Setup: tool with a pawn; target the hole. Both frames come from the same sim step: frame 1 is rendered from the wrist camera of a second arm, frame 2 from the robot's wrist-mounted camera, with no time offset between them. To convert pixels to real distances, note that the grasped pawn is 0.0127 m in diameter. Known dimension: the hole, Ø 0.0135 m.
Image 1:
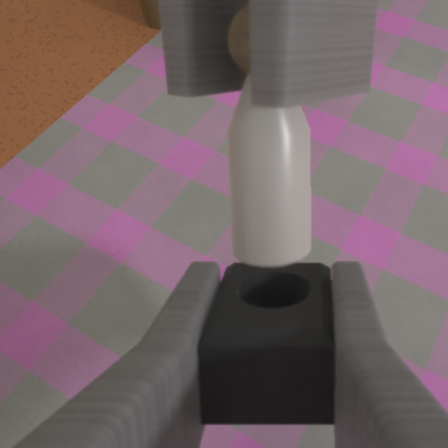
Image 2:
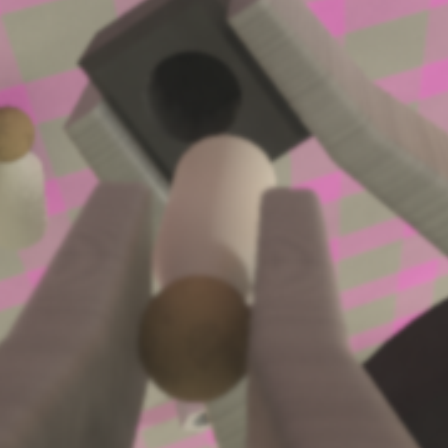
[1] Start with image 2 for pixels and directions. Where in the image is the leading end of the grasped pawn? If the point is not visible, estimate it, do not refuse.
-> [225, 180]
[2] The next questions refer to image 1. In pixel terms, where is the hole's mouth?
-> [274, 288]
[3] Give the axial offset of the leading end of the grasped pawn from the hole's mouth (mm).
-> 11.2 mm
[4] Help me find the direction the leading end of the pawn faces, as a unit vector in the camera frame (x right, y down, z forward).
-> [0.01, 0.98, 0.21]
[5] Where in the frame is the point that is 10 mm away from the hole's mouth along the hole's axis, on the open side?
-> [273, 237]
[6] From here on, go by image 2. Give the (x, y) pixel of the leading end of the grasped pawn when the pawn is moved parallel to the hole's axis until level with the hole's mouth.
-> [231, 144]
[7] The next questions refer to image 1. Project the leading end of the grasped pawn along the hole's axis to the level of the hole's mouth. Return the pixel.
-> [272, 314]
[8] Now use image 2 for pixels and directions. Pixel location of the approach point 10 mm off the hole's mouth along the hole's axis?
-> [184, 126]
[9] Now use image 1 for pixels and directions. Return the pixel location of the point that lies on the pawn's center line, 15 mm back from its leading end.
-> [269, 161]
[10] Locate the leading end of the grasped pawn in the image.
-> [271, 251]
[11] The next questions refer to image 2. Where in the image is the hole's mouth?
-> [192, 97]
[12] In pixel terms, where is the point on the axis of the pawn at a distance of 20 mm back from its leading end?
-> [210, 263]
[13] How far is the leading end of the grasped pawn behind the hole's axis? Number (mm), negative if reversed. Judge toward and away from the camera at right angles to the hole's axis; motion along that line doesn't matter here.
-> 5.6
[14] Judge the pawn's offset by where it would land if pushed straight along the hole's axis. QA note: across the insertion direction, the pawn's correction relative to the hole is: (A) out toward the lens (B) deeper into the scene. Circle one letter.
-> A
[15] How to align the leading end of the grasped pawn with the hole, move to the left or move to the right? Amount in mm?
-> left, 6.6 mm
